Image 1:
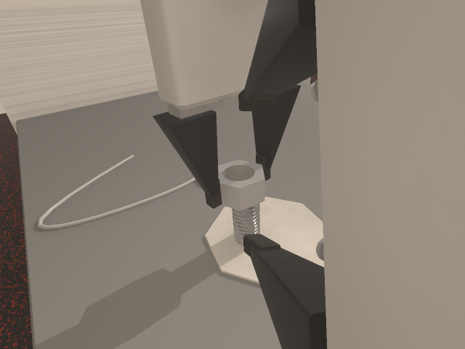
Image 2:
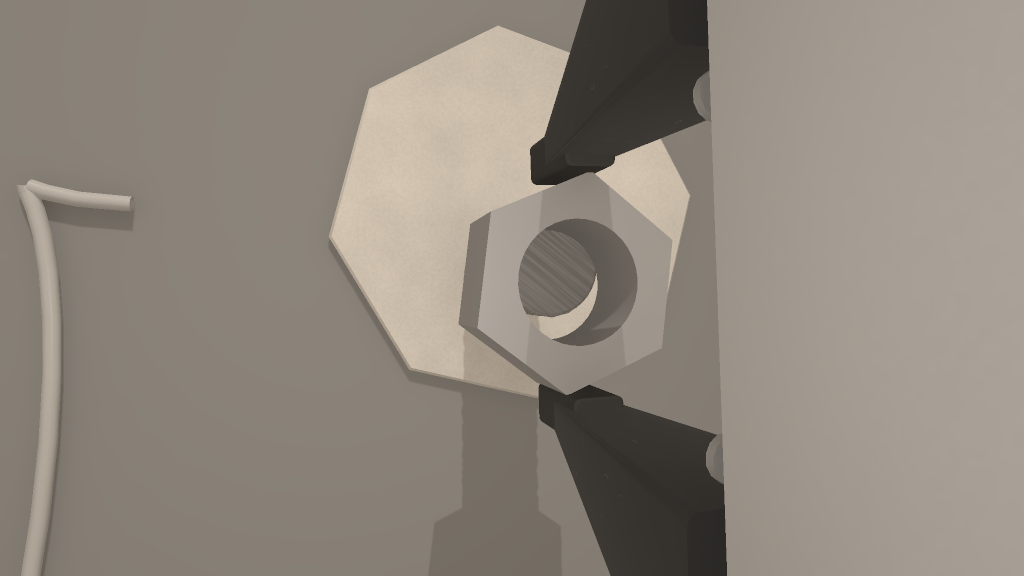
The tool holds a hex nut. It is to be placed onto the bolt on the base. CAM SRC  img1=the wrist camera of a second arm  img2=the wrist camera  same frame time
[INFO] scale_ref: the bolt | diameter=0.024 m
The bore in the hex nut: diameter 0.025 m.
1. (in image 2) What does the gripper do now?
Move the hex nut 4.1 mm toward the top of the picture and 2.2 mm further from the camera. Then slide it straight on.
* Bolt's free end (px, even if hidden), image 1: (245, 194)
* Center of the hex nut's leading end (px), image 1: (239, 194)
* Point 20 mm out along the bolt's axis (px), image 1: (244, 174)
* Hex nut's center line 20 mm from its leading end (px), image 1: (238, 173)
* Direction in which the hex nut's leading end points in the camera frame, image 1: [0.06, 0.86, 0.50]
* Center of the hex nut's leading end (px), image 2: (546, 284)
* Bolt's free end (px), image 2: (551, 266)
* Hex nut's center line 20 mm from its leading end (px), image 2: (578, 282)
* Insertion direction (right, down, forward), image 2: [-0.26, 0.02, 0.97]
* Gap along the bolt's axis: 1.8 mm
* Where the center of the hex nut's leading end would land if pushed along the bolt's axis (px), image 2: (544, 284)
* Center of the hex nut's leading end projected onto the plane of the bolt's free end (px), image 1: (239, 196)
